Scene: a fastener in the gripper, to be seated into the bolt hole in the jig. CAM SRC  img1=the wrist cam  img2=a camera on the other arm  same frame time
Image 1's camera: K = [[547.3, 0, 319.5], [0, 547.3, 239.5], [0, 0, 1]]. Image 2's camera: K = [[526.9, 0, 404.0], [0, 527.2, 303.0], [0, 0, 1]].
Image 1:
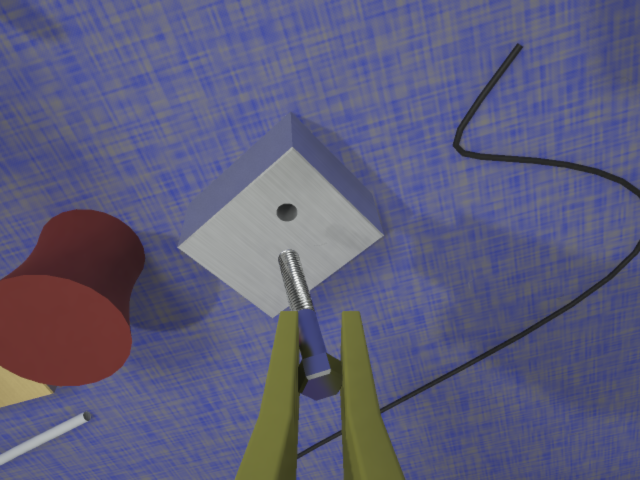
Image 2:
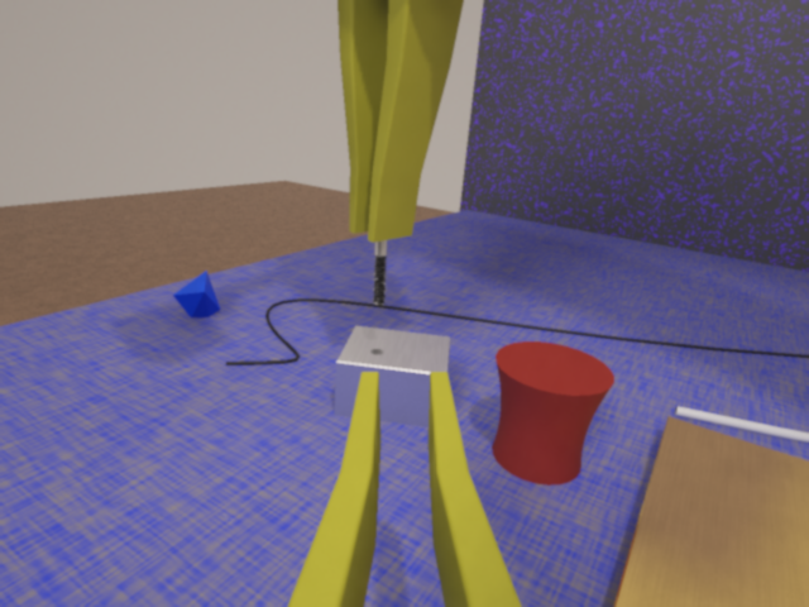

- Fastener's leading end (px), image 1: (288, 257)
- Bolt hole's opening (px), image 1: (287, 212)
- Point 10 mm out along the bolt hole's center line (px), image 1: (287, 229)
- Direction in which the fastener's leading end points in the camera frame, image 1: [-0.22, -0.62, 0.75]
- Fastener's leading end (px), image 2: (378, 303)
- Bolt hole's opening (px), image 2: (377, 351)
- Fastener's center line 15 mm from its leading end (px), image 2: (380, 271)
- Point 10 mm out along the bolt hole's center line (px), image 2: (378, 332)
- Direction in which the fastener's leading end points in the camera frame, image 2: [-0.05, 0.98, 0.18]
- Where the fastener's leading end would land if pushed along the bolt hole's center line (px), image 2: (375, 352)
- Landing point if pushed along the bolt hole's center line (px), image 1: (286, 210)
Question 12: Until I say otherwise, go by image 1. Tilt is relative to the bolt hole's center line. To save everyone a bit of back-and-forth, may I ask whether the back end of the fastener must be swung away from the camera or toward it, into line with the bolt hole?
Toward
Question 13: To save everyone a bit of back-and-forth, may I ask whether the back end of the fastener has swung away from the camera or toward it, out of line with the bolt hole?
Away
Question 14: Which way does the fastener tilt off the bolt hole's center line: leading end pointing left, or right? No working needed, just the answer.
Left
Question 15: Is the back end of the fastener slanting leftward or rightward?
It slants rightward.
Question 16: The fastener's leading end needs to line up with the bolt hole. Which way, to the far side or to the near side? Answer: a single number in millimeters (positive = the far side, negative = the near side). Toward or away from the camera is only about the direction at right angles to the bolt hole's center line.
0.8
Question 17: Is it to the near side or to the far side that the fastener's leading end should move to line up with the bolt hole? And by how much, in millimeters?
0.8 mm to the far side
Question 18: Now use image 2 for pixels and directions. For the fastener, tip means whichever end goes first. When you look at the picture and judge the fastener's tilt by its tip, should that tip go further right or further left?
The tip should go further left.
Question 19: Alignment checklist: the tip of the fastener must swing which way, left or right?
left
